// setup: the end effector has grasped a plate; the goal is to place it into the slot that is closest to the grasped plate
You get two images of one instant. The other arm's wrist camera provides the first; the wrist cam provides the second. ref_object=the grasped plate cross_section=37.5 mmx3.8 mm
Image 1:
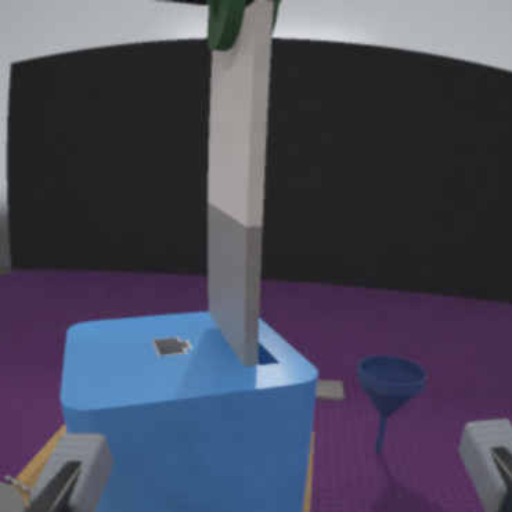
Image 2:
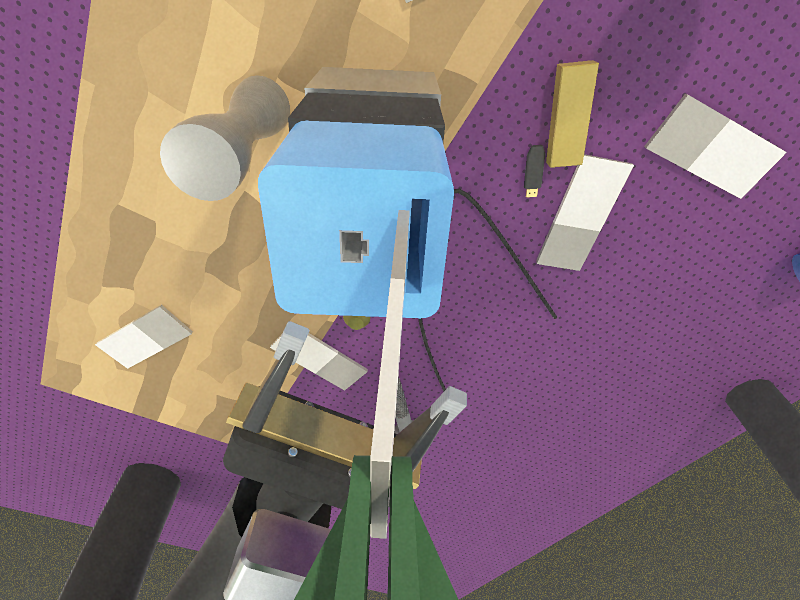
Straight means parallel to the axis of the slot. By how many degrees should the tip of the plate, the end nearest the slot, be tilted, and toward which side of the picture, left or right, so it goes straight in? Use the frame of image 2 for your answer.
3.1° to the left

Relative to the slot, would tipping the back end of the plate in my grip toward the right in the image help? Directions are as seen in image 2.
Yes

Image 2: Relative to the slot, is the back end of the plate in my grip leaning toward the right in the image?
No

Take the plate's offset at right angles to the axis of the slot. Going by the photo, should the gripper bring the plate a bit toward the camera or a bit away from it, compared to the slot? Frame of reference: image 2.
A bit toward the camera, 1.0 mm.

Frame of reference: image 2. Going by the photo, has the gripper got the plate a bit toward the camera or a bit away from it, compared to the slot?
A bit away from the camera, 1.0 mm.

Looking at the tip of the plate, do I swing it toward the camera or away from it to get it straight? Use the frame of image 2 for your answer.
Away

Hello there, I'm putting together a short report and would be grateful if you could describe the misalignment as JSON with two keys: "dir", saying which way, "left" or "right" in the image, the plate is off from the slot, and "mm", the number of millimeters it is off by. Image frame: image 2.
{"dir": "left", "mm": 5.6}

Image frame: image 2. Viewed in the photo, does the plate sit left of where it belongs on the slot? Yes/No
Yes
